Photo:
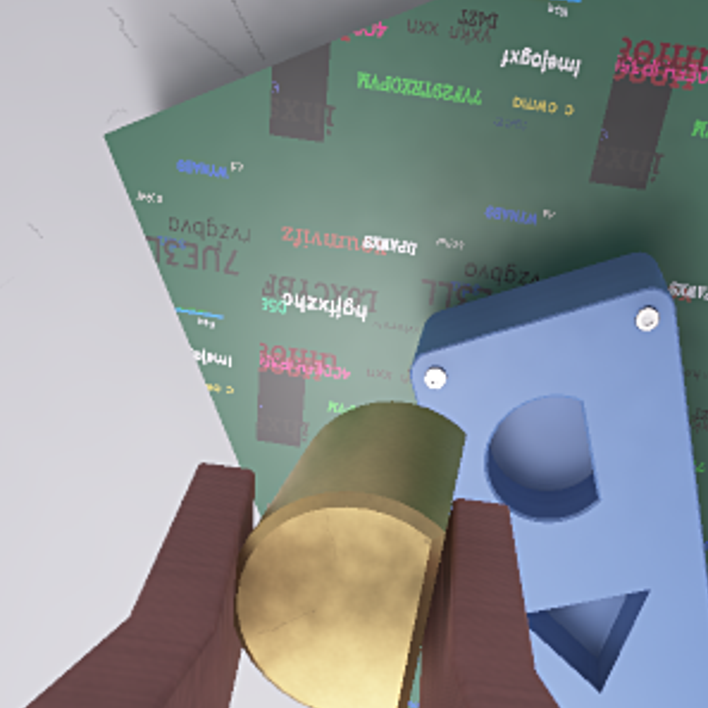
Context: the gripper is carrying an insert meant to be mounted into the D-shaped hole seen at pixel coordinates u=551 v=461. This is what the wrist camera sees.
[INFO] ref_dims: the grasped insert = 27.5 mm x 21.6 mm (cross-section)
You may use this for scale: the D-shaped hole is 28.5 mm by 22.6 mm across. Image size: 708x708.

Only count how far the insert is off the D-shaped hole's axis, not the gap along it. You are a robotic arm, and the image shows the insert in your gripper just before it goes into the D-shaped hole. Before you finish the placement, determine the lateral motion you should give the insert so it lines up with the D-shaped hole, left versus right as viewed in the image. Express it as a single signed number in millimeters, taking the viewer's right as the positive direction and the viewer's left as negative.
+26 mm

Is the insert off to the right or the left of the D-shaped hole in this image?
The left

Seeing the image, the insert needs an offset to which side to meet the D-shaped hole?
The right

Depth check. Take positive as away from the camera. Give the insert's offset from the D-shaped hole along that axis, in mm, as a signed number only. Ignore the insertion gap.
-28

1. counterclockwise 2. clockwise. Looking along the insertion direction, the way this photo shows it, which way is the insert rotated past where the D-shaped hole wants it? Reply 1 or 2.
2

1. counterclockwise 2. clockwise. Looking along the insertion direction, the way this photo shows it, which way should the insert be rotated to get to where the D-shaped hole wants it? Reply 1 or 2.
1

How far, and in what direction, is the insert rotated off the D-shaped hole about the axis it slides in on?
26 degrees clockwise

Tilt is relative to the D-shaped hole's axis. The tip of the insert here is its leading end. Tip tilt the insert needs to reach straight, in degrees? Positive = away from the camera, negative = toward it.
-4°
